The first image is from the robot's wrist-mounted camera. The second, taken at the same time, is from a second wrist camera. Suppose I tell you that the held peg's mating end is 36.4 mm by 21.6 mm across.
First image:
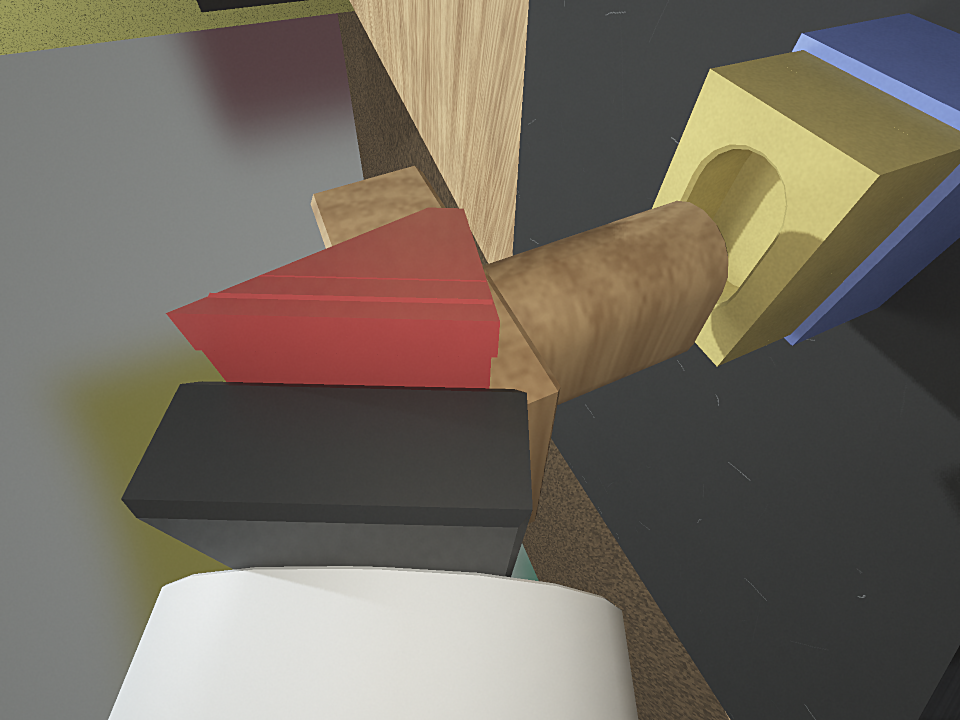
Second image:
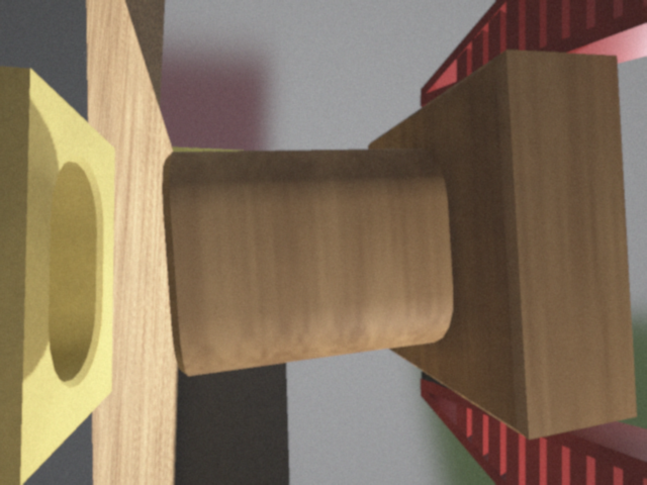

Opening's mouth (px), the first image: [713, 235]
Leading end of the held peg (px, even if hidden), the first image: [677, 282]
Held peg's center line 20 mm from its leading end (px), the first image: [594, 314]
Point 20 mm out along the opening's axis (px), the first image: [642, 259]
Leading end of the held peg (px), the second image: [174, 263]
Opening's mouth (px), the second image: [80, 269]
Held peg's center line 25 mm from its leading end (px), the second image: [322, 252]
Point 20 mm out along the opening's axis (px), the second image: [200, 268]
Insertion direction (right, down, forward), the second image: [-0.98, 0.00, -0.21]
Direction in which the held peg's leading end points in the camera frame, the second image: [-0.97, 0.07, -0.24]
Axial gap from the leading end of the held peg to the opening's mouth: 16.6 mm
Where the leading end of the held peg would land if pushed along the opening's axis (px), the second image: [62, 265]
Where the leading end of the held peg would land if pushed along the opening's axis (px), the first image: [736, 261]

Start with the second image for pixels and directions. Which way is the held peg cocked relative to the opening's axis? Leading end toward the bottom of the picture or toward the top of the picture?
Down

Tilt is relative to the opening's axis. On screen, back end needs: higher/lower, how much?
Lower, 4°

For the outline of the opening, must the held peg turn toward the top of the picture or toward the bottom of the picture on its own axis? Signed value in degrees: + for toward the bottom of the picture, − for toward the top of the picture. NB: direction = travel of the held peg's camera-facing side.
-3

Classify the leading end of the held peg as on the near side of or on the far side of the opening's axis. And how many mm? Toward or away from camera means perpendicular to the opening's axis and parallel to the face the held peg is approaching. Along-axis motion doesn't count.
Near side, 8.0 mm

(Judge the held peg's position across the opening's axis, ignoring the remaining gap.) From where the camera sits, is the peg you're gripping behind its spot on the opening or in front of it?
In front

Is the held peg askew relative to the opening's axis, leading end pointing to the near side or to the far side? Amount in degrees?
Near side, 1 deg

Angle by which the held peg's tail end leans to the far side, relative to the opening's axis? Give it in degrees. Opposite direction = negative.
1
